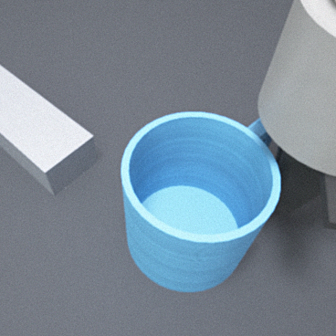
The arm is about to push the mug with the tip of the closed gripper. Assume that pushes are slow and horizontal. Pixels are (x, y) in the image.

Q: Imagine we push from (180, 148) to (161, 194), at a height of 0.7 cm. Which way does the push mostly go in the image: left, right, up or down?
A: down

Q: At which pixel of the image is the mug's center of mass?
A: (196, 205)

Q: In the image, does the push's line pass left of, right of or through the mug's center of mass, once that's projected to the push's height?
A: Left of it

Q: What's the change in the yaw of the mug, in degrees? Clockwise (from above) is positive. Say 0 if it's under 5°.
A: -20
